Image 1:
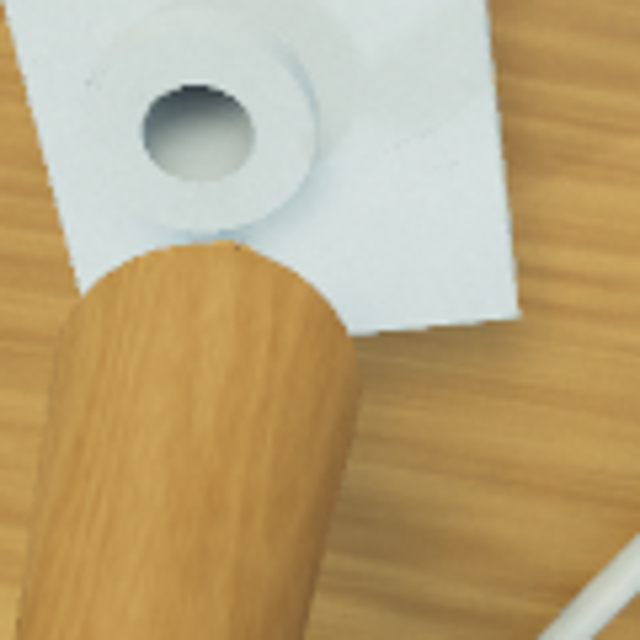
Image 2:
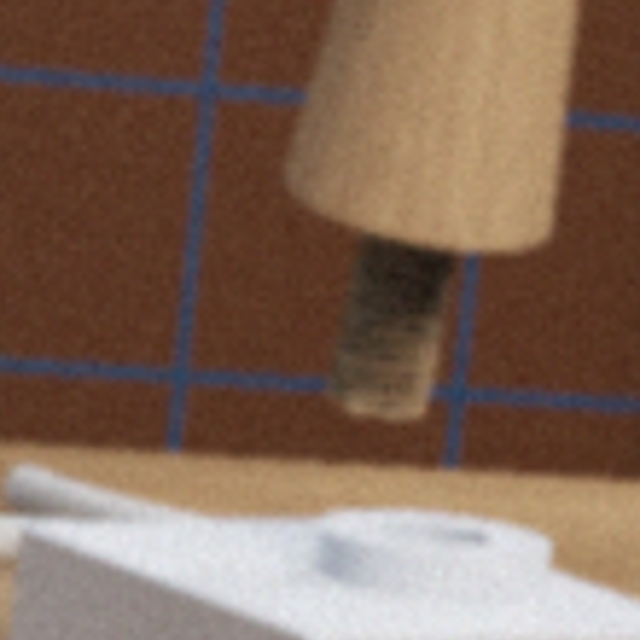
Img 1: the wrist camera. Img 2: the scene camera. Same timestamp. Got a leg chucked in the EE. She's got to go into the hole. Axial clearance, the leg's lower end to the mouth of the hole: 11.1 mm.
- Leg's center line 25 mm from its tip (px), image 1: [201, 410]
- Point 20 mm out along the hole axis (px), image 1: [181, 255]
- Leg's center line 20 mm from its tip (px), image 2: [416, 206]
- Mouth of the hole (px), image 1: [198, 134]

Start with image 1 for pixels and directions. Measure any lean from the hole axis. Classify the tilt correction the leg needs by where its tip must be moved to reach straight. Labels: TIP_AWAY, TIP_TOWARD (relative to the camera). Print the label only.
TIP_TOWARD

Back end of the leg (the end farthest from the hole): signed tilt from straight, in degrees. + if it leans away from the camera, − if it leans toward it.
-12°
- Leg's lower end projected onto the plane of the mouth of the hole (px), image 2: [364, 513]
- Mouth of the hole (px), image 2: [434, 533]
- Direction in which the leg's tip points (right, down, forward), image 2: [-0.22, 0.92, 0.33]
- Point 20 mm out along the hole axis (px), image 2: [456, 327]
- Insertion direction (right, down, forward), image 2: [-0.12, 0.98, 0.16]

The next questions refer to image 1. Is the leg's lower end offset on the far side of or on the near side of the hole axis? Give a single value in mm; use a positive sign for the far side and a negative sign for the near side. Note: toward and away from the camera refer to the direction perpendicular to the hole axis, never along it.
9.2

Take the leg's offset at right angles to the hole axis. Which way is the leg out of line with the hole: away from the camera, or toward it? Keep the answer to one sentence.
It is out of line away from the camera.
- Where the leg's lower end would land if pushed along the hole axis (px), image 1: [232, 219]
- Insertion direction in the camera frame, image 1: [0.00, -0.58, 0.82]
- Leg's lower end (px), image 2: [376, 400]
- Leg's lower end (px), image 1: [225, 286]

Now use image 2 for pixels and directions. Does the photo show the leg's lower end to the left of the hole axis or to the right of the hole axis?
Left

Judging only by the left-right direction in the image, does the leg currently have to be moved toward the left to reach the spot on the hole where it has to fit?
No

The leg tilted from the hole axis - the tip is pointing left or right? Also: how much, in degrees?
6 degrees left

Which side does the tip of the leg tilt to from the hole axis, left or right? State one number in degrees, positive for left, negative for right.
6
